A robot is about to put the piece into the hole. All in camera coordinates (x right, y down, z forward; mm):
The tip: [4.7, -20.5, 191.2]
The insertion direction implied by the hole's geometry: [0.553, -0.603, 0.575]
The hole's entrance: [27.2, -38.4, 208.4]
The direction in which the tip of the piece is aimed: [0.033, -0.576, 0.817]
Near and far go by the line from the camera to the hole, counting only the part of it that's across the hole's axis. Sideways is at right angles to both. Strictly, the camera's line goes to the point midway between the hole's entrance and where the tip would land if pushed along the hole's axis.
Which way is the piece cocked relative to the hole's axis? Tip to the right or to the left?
left
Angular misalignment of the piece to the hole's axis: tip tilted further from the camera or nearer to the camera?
further
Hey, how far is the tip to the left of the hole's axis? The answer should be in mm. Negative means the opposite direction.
+4.4
